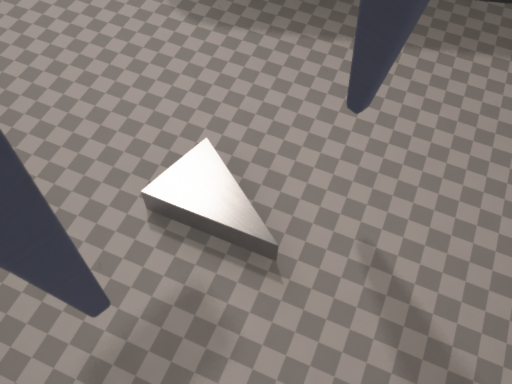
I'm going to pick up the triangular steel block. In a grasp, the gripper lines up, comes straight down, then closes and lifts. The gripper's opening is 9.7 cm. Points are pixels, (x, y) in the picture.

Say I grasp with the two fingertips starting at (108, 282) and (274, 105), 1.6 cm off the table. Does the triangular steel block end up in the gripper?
No
